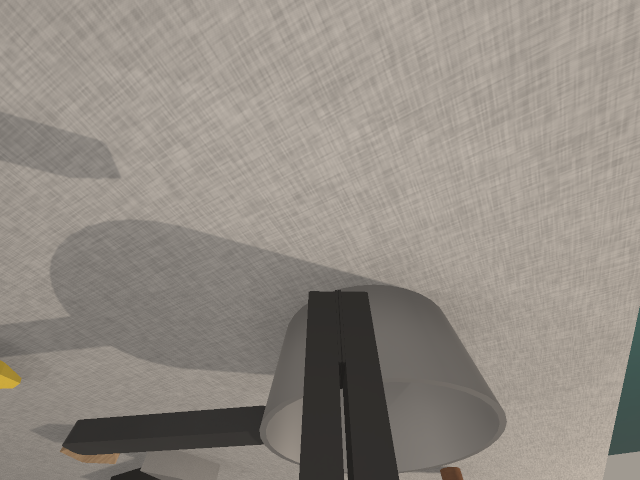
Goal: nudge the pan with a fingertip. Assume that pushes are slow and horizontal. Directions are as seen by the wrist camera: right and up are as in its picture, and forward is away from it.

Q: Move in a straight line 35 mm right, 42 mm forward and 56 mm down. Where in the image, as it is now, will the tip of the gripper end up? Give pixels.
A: [397, 391]

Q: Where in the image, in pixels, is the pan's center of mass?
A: [356, 374]

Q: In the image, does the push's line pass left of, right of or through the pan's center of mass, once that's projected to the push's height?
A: Right of it

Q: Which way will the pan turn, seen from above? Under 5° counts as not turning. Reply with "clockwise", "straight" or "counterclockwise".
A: clockwise

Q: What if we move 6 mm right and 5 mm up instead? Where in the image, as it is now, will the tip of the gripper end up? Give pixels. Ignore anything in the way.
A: [353, 290]

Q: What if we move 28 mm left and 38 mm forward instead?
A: [277, 287]

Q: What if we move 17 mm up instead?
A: [337, 259]

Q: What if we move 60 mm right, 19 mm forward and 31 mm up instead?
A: [467, 227]

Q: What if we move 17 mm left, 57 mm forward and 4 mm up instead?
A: [302, 275]

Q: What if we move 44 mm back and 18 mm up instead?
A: [348, 271]

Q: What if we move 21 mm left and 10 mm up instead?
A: [283, 278]
